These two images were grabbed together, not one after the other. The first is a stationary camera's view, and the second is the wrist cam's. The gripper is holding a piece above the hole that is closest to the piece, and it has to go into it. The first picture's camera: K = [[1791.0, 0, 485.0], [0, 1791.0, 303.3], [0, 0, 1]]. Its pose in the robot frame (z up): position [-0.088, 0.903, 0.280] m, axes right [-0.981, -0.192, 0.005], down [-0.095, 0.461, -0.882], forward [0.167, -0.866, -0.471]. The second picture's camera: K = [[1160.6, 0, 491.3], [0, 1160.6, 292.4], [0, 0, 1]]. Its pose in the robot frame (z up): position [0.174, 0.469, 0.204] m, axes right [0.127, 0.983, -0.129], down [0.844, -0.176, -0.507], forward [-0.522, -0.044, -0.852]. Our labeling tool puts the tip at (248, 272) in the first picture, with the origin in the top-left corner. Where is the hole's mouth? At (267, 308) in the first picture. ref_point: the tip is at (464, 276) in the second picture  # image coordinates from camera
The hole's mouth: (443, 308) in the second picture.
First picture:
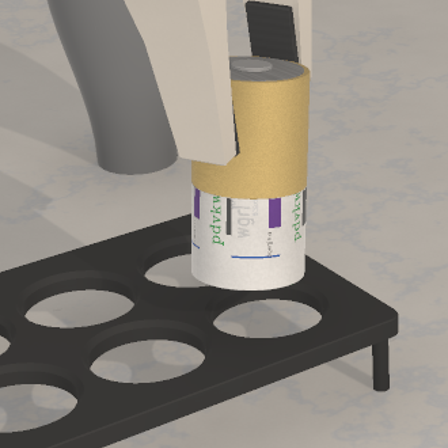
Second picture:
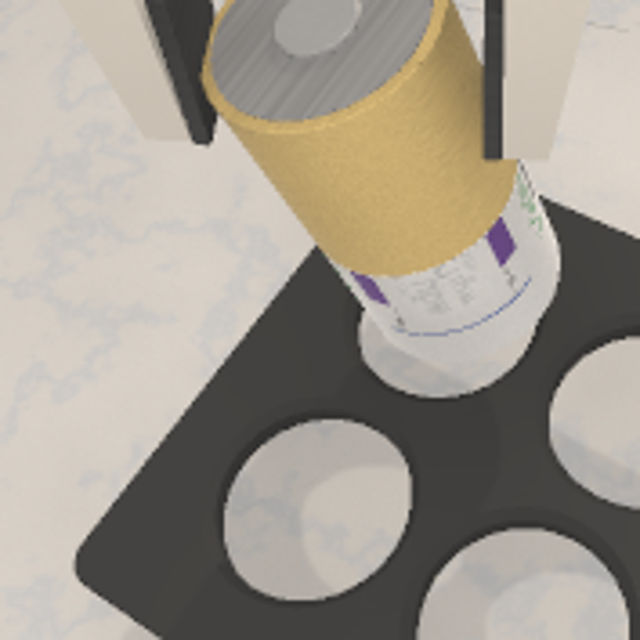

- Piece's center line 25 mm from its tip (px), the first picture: (249, 190)
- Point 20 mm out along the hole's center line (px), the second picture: (423, 248)
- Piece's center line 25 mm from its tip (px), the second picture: (415, 191)
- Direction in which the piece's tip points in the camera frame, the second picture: [0.28, 0.50, 0.82]
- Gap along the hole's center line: 14.4 mm
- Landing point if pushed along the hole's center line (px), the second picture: (476, 318)
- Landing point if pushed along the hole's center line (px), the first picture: (250, 315)
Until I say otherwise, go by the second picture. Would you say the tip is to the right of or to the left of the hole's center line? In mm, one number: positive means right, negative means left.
5.1
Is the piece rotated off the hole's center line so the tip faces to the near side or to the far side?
Near side
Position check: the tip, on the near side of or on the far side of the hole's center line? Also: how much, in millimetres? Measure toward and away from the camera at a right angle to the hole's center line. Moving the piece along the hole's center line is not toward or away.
4.0 mm to the near side
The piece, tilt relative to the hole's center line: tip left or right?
Right
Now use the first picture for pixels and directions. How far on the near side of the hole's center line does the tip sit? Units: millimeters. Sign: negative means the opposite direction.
4.2
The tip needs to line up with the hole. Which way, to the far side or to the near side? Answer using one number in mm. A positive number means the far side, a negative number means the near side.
4.2
